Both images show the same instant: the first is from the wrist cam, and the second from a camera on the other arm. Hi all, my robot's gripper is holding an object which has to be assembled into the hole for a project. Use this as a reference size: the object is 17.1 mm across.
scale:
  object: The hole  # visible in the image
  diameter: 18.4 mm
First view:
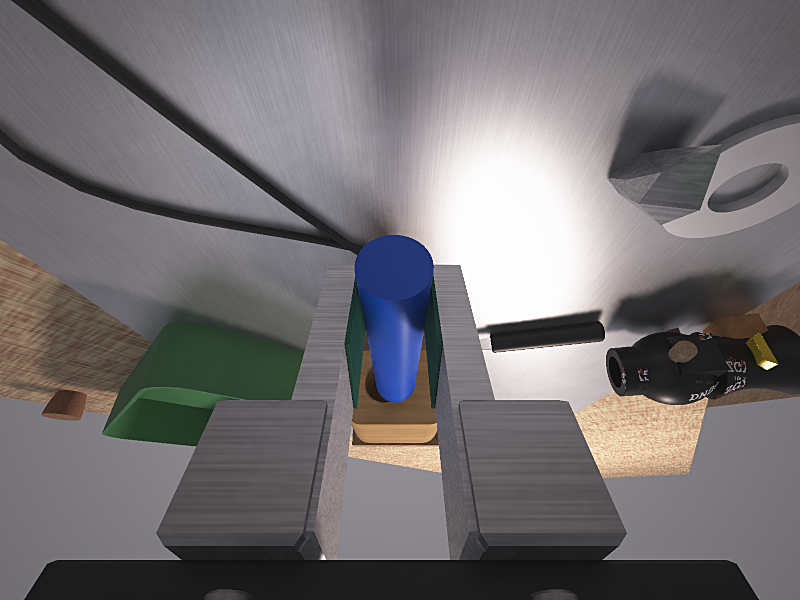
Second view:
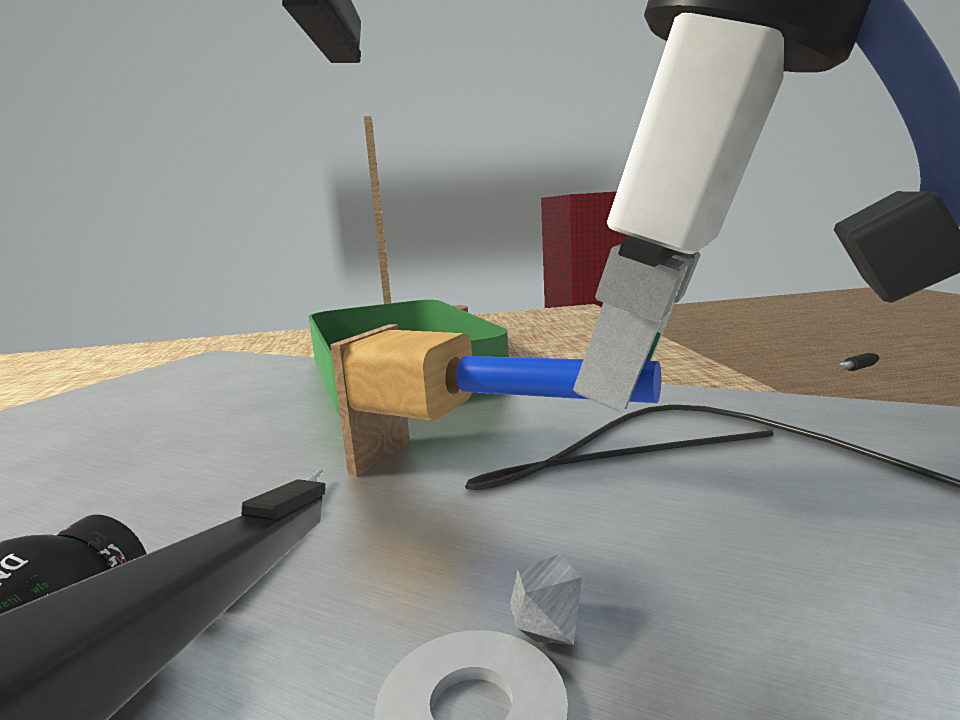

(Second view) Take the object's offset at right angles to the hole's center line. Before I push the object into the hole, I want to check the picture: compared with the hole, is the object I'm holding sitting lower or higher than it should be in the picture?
higher

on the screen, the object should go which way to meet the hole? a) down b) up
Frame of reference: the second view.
a

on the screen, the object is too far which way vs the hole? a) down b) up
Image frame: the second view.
b

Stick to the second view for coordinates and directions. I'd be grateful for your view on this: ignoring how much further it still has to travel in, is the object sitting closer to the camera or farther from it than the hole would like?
closer

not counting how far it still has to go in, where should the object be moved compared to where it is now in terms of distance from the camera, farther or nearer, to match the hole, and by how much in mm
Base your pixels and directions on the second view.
farther, 6 mm

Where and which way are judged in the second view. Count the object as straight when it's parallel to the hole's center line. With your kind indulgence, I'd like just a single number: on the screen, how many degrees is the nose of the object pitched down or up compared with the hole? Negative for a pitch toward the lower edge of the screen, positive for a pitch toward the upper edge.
-2.1°
